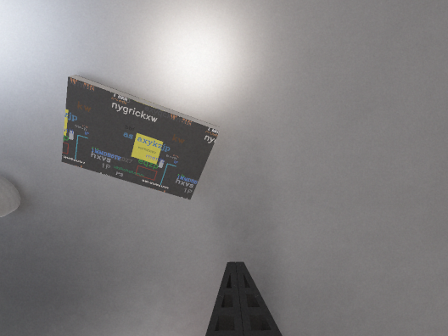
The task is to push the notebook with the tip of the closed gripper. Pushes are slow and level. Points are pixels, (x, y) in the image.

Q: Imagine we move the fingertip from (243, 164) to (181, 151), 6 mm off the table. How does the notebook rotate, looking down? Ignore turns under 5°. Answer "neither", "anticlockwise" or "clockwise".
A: neither
